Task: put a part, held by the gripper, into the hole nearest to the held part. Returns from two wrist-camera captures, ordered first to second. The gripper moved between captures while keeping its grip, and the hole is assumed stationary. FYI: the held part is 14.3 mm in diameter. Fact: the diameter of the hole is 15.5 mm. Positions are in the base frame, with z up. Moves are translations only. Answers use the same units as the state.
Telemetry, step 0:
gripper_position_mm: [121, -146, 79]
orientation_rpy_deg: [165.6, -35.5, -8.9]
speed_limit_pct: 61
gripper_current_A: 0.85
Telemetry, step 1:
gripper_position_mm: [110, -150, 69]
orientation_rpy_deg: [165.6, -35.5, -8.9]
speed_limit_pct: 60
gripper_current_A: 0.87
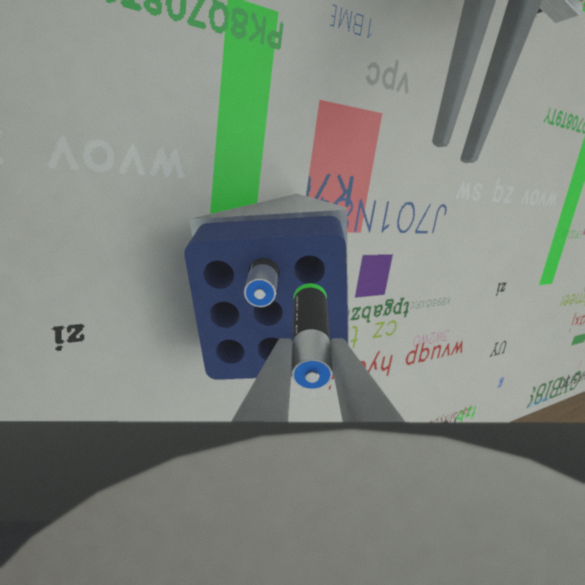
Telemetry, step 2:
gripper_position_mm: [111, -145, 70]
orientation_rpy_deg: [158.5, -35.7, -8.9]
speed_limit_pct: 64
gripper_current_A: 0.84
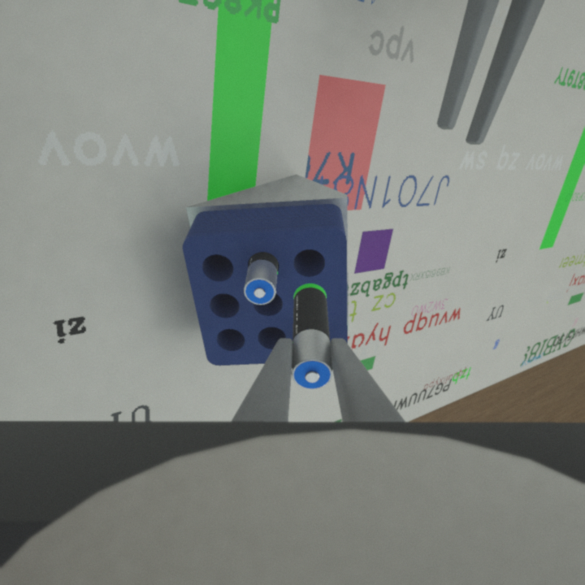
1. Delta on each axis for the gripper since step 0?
[-10, 1, -9]

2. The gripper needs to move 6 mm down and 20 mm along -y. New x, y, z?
[111, -165, 64]
